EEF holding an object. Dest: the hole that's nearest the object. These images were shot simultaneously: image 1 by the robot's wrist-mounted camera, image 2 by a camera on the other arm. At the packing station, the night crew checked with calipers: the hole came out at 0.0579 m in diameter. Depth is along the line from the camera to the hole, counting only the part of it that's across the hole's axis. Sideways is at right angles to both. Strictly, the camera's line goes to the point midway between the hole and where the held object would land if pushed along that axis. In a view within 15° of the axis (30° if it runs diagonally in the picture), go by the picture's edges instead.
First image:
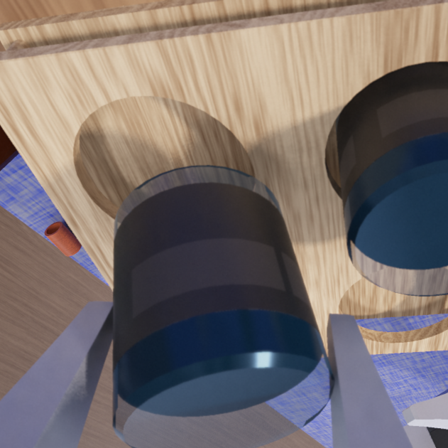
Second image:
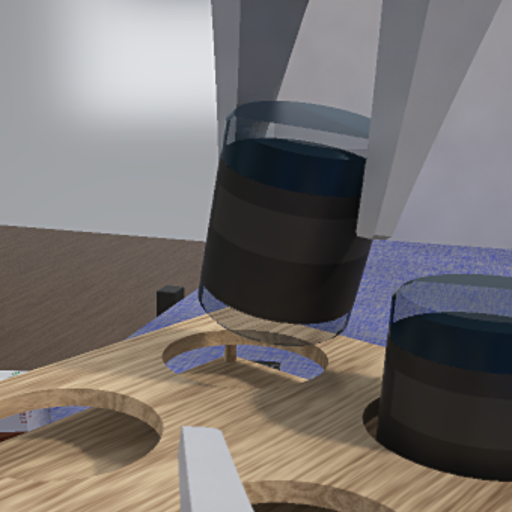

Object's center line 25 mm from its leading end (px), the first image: [211, 293]
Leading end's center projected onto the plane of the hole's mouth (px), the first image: [209, 183]
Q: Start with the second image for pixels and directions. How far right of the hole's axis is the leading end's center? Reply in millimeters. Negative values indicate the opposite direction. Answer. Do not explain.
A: 9
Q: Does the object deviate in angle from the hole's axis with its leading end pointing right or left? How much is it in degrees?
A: Left, 8 degrees
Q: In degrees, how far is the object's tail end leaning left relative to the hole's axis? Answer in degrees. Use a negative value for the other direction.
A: -8
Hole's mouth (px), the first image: [166, 178]
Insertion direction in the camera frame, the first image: [0.01, -0.76, 0.65]
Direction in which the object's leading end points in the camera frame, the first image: [-0.23, -0.76, 0.61]
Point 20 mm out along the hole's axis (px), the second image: [246, 301]
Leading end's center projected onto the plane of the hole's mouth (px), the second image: [268, 368]
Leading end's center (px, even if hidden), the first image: [201, 227]
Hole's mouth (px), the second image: [244, 356]
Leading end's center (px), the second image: [271, 309]
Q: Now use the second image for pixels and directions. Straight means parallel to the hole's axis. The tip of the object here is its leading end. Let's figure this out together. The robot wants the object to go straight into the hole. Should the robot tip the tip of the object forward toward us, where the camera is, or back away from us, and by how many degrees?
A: Forward toward us, 11 degrees.
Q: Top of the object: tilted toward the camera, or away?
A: Toward
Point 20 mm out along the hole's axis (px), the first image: [154, 221]
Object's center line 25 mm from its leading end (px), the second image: [287, 238]
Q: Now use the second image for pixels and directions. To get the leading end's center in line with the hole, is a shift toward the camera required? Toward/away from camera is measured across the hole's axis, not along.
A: No
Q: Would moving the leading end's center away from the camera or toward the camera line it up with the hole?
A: Away
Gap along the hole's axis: 21 mm
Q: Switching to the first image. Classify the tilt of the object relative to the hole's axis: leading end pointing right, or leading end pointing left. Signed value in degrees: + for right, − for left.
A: -14
